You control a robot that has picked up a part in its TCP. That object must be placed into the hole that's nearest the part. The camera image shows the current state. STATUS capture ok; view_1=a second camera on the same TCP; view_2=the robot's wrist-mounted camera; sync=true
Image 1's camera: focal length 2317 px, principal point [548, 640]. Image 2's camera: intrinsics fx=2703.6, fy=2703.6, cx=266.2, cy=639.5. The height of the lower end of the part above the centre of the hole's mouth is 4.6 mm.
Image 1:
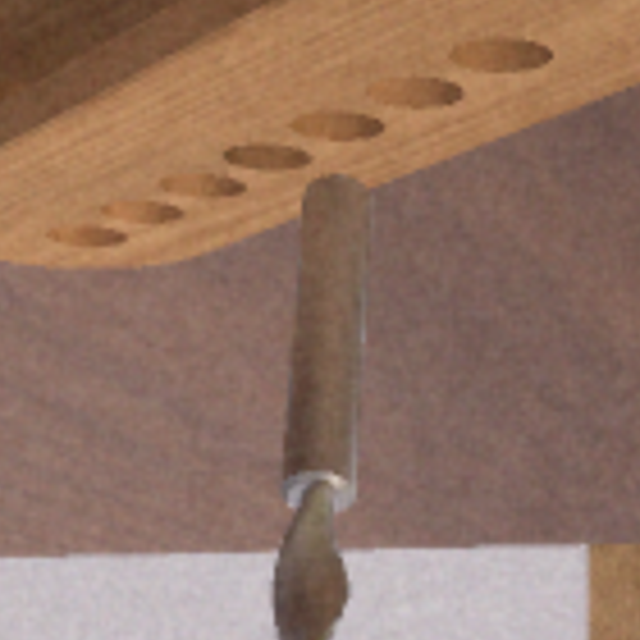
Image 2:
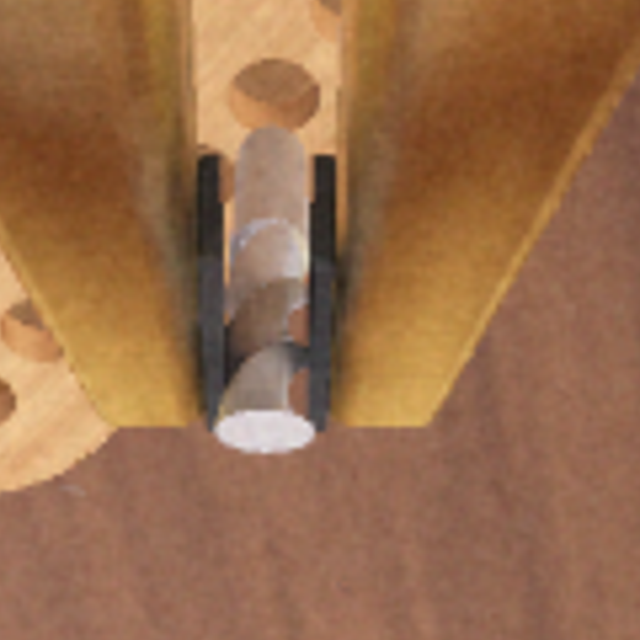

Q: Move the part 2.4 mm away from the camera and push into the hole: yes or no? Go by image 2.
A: No. That move goes the wrong way. Swing the part's rear end 25° away from the camera, pivoting on its leading end. Move the part 2.4 mm towards the camera. Then push it straight in.
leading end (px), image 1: [338, 192]
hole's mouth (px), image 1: [338, 126]
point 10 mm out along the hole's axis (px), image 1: [337, 252]
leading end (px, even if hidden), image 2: [271, 159]
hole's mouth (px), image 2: [273, 97]
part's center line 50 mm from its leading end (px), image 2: [266, 353]
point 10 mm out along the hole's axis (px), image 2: [273, 179]
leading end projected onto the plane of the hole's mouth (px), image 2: [271, 122]
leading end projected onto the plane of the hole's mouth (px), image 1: [339, 136]
